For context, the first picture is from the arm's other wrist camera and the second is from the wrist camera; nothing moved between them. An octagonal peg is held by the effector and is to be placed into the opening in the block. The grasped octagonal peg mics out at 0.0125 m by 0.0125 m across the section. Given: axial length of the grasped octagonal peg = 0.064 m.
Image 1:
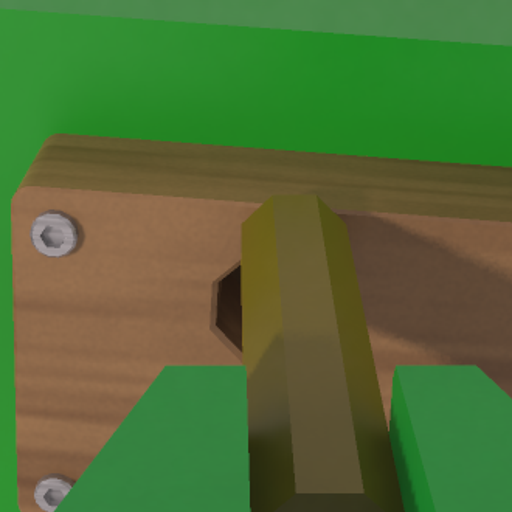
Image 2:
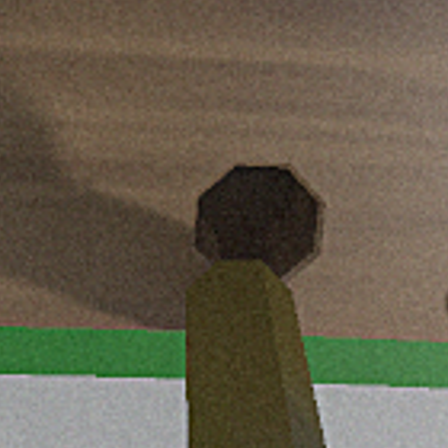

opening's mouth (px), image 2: [257, 226]
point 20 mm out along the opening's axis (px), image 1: [268, 386]
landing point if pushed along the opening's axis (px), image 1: [293, 237]
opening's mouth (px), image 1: [273, 310]
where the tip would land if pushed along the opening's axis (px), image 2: [236, 304]
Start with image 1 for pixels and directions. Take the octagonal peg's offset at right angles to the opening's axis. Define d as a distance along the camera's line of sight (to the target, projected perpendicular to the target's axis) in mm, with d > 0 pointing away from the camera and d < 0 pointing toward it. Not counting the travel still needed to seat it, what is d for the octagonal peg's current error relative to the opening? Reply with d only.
-9.9
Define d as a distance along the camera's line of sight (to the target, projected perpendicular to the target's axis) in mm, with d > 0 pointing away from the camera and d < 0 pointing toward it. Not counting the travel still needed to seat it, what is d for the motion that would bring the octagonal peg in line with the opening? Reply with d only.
9.9
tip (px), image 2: [238, 311]
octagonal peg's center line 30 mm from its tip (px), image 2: [251, 423]
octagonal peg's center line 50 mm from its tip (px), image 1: [316, 464]
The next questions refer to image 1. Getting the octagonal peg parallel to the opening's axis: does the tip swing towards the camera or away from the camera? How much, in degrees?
0°
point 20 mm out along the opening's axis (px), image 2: [279, 287]
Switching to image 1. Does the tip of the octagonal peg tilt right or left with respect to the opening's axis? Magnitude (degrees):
left, 3°
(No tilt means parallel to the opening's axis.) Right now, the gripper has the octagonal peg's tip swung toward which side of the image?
Left
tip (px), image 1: [293, 244]
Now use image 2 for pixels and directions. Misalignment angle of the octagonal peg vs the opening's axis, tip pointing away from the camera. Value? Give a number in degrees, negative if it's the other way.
+1
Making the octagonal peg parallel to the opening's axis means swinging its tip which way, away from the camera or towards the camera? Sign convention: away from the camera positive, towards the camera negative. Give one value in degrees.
-1
